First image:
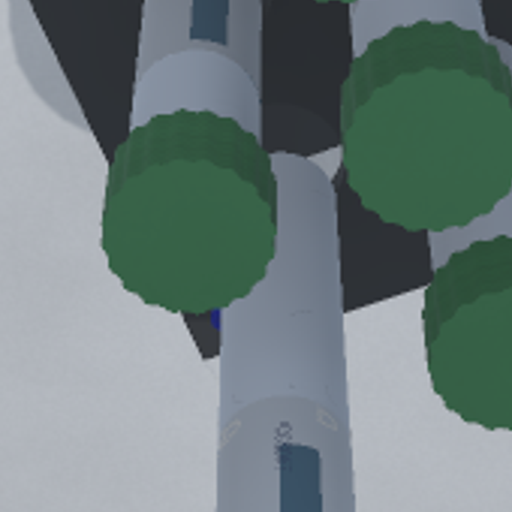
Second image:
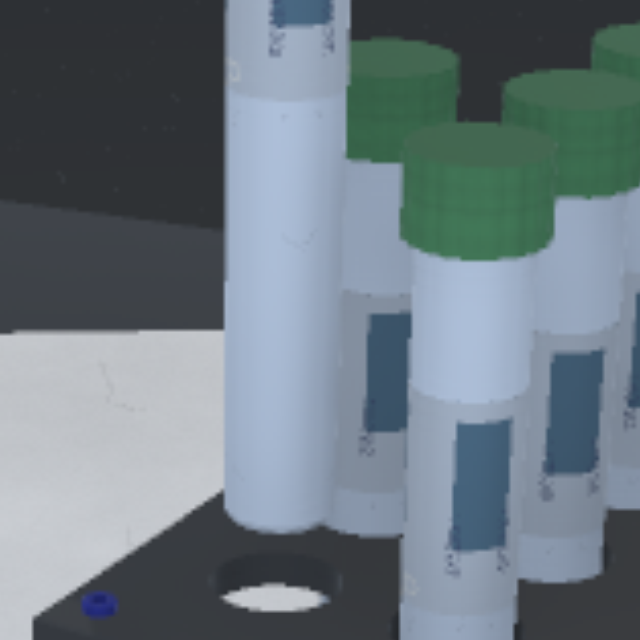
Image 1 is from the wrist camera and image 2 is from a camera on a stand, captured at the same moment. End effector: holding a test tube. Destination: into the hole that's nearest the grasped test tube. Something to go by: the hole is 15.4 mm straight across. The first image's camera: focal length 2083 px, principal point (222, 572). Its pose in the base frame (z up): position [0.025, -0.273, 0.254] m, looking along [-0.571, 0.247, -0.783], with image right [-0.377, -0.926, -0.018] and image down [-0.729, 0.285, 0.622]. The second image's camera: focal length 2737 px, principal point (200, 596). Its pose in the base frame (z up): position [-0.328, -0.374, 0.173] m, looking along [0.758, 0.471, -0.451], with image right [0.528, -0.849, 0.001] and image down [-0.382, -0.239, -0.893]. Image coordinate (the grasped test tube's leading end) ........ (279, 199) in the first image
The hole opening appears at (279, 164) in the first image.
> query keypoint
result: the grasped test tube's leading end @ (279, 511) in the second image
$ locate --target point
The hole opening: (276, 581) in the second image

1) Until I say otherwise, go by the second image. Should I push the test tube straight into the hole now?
Yes. It's lined up and straight, so guide it straight in.
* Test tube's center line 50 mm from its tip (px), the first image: (284, 451)
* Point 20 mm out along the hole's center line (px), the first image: (280, 249)
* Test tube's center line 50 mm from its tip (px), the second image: (287, 84)
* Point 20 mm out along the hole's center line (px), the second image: (279, 421)
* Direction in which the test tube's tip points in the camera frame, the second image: [0.00, 0.89, 0.45]
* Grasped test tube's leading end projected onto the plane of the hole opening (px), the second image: (278, 580)
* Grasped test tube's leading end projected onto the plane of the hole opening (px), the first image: (279, 162)
